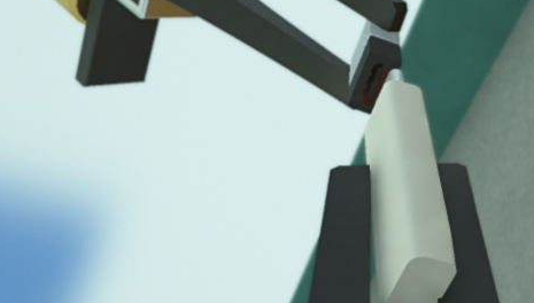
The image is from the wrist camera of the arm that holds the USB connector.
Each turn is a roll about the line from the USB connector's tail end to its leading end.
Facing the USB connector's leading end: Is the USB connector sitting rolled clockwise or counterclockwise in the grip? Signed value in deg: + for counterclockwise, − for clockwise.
22
